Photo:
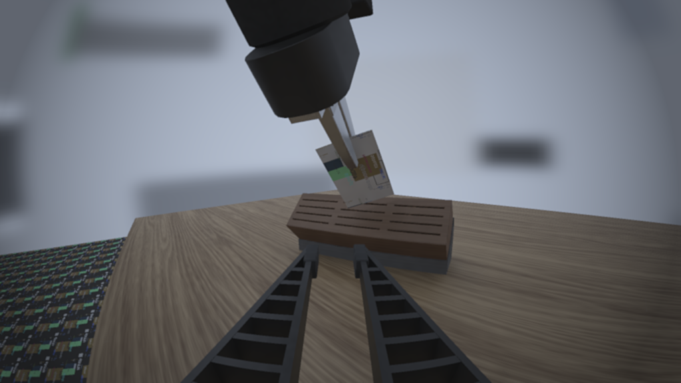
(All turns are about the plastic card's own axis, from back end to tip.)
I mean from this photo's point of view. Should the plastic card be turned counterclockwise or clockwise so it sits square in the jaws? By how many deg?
clockwise, 15 deg
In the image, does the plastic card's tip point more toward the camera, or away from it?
away
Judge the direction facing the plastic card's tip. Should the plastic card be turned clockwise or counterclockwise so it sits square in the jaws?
counterclockwise
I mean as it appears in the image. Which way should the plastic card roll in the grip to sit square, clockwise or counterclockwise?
clockwise
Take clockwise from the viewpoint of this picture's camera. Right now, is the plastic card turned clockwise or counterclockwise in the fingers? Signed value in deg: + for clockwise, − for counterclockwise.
-15
